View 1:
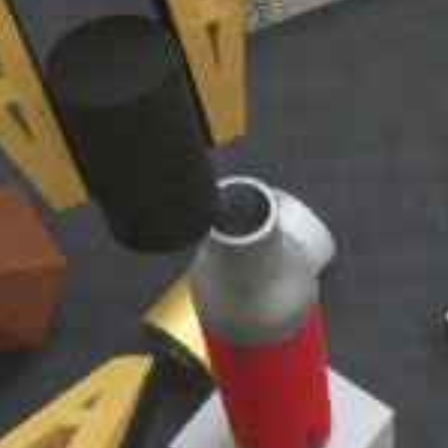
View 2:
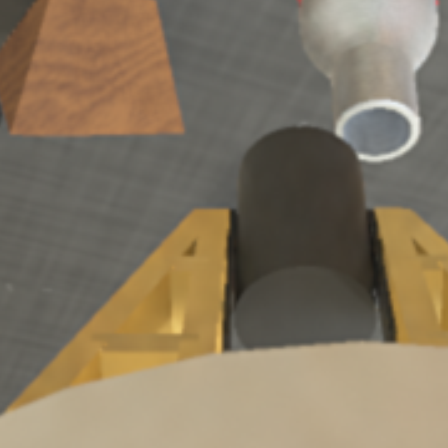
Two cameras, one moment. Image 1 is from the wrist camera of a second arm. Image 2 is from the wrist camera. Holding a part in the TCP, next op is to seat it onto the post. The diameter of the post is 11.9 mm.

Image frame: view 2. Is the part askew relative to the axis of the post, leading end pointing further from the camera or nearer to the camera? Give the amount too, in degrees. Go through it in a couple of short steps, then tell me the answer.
Leading end at (300, 176)
20 mm back along its center line: (303, 274)
If it were straight, that would be at (303, 296)
The difference has a component of 19.5 px nearer to the camera
At about 4.91 px/mm, that's 19.5 / 4.91 = 4.0 mm
Its rear end leans asin(4.0 / 20) = 12° that way, so its leading end points further from the camera
=> Further, 12°
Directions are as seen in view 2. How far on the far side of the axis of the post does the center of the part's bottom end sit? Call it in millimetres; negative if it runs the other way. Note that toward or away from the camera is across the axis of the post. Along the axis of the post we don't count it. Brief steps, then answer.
View 2: leading end at (300, 176), post at (376, 132)
View 1: leading end at (164, 210), post at (238, 209)
Let g be the gap along the axis, d the offset away from view 2's camera, and s the offset to the right in view 2
s ≈ -10.6 mm
In view 2 it looks 4.9 mm out along the axis: 0.72 g + 0.69 d + 0.03 s = 4.9
In view 1 it looks 1.8 mm out along the axis: 0.53 g - 0.8 d + 0.29 s = 1.8
Solving: g = 8.0 mm, d = -0.8 mm
=> -0.8
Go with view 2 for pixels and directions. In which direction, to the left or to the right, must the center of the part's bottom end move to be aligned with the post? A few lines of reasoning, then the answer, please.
Leading end at (300, 176), post at (376, 132)
Gap along the axis ≈ 7.9 mm
Pushed straight on, it lands at (299, 133)
Its miss has a component of 77.1 px to the left
Scale that way ≈ 7.26 px/mm
Offset = 77.1 / 7.26 = 10.6 mm
=> Right
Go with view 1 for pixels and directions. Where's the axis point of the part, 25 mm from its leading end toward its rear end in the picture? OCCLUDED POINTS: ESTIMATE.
(117, 78)
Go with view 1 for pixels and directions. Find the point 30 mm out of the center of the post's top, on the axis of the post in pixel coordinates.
(213, 85)
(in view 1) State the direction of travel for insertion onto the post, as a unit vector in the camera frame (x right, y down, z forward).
[-0.02, 0.40, 0.92]
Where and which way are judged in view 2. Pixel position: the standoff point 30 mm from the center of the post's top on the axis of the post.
(390, 309)
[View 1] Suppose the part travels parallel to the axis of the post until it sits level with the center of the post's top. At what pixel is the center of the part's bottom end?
(172, 239)
